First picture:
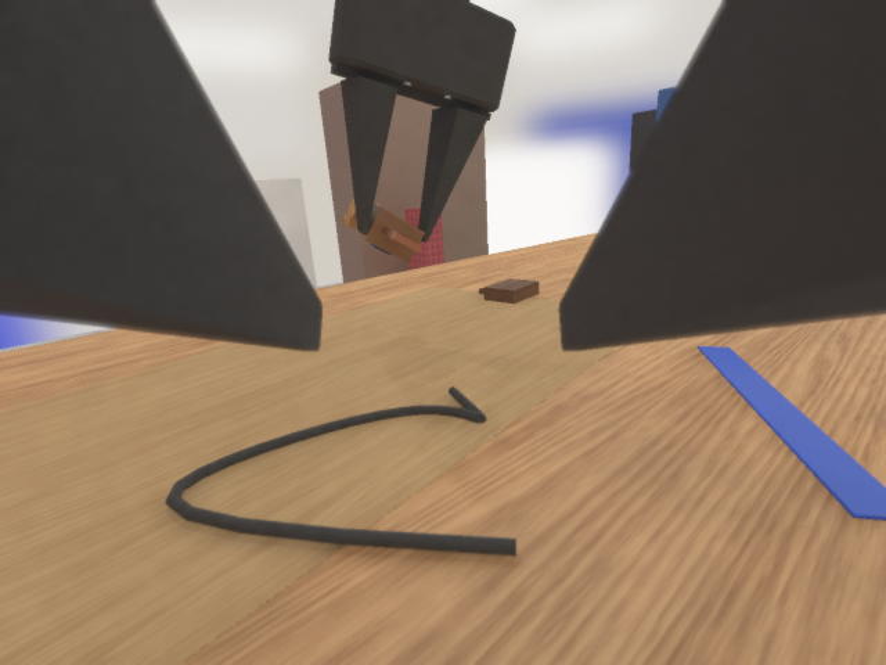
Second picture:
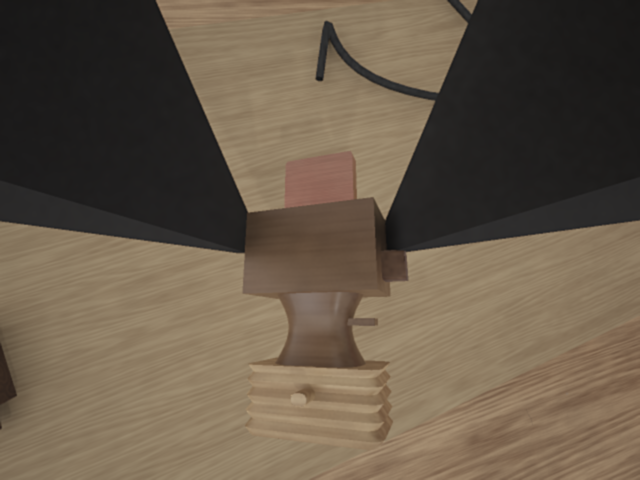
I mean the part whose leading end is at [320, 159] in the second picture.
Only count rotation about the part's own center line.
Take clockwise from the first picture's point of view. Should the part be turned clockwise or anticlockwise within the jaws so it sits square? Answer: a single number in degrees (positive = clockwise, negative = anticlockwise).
-19
